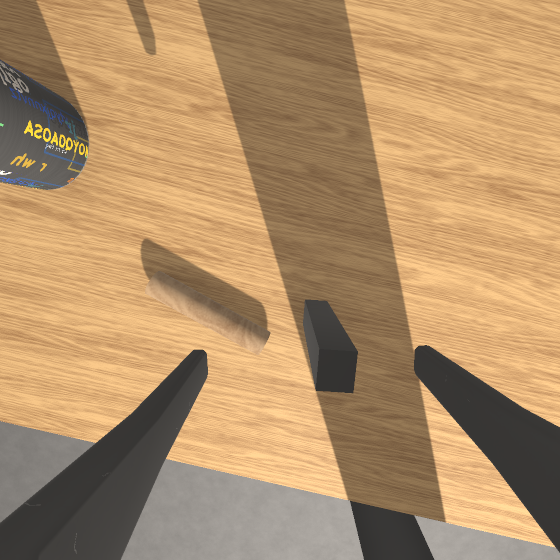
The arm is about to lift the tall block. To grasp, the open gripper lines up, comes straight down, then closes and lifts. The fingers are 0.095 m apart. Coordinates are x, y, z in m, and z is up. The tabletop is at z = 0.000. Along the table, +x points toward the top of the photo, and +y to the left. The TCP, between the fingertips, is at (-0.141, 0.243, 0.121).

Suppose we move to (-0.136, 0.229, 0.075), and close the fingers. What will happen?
It's held firmly, and lifts cleanly.

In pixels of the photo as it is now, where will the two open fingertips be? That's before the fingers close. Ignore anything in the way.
(250, 323) and (408, 320)

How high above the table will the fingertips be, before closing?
0.075 m
